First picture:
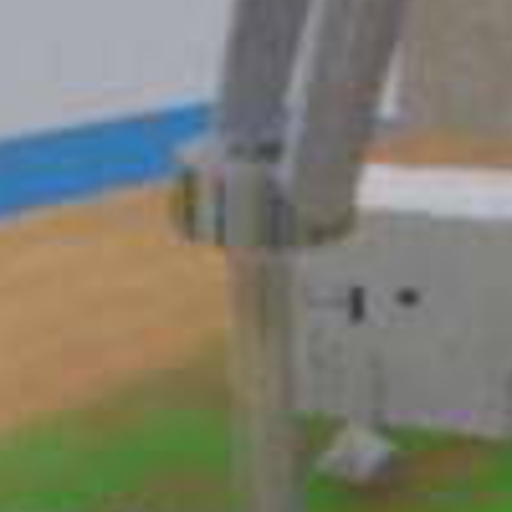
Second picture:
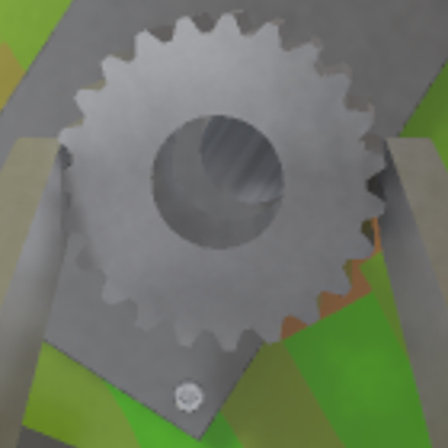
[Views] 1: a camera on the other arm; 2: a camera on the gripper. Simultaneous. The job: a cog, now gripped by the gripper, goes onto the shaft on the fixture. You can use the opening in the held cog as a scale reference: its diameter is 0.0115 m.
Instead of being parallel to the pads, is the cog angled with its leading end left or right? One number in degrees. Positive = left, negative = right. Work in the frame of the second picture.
-7
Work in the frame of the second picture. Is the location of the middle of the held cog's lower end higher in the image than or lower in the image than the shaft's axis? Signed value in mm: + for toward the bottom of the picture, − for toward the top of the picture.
0.1
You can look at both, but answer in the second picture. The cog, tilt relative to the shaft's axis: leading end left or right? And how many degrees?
right, 7°
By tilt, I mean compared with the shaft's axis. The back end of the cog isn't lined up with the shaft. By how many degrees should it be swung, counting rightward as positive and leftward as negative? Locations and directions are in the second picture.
+7°
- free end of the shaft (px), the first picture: (259, 250)
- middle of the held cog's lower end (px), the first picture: (264, 222)
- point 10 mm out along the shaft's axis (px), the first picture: (257, 188)
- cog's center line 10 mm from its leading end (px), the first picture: (264, 161)
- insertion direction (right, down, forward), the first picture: [0.02, 0.93, 0.37]
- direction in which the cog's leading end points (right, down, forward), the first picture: [-0.01, 0.88, 0.47]
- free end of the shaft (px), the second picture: (253, 150)
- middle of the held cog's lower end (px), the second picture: (232, 159)
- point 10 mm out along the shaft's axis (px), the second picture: (256, 168)
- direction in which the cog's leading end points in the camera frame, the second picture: [0.12, 0.01, 0.99]
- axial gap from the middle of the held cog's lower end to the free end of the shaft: 4.9 mm
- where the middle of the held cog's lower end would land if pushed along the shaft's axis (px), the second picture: (231, 151)
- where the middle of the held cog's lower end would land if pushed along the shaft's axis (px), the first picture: (265, 253)
